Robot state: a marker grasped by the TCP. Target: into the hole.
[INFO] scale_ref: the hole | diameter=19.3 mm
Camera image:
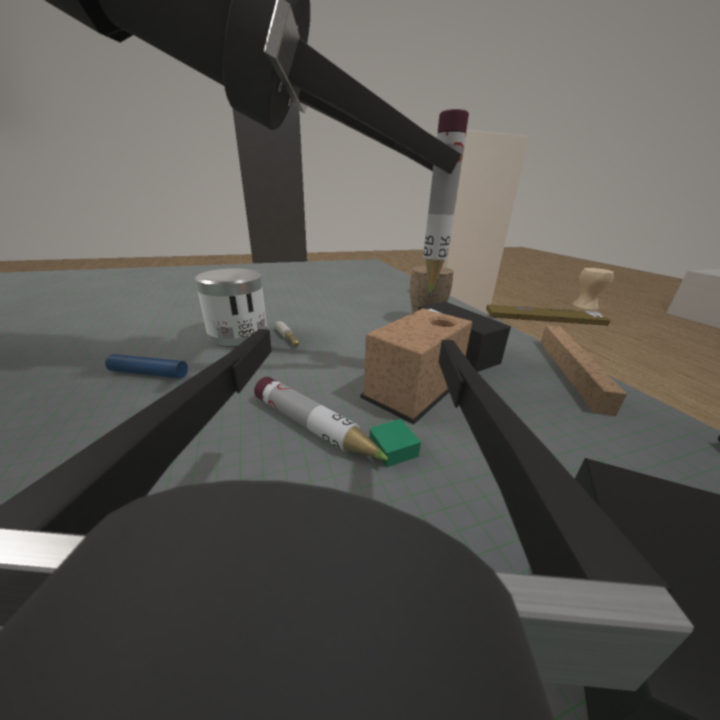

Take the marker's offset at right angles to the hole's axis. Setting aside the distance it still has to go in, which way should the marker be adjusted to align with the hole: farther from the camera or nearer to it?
Nearer
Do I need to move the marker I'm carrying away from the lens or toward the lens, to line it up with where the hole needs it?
I need to move it toward the lens.
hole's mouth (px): (442, 321)
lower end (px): (430, 291)
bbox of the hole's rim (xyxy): [430, 317, 455, 326]
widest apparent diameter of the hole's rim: 25 px
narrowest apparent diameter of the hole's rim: 8 px
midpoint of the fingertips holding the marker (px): (449, 165)
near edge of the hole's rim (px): (442, 325)
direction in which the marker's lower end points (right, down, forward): [-0.02, 0.88, 0.47]
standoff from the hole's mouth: 20 mm
